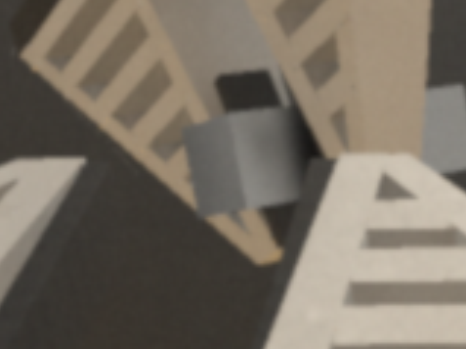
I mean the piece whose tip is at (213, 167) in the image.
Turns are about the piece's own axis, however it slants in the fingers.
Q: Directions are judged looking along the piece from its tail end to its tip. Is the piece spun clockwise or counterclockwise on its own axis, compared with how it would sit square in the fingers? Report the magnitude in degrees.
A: 17° counterclockwise
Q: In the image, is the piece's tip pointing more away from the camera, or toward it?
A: toward
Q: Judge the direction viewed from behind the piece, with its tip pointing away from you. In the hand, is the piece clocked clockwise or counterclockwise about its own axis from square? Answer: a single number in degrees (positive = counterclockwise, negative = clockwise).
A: 17
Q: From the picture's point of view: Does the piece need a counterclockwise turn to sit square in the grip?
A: yes
